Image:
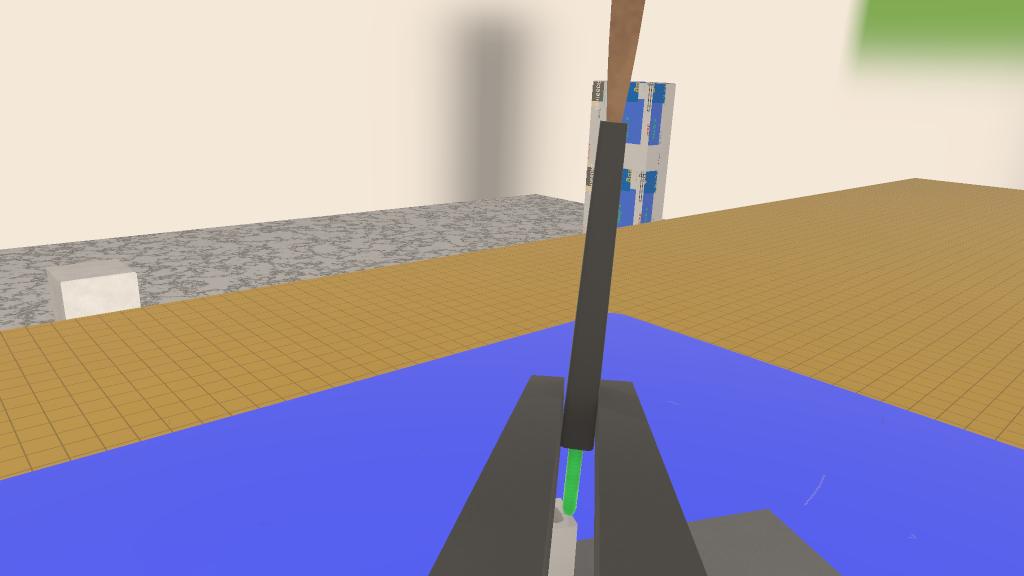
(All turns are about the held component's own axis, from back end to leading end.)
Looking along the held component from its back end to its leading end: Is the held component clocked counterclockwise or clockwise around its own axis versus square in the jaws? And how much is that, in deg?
0°
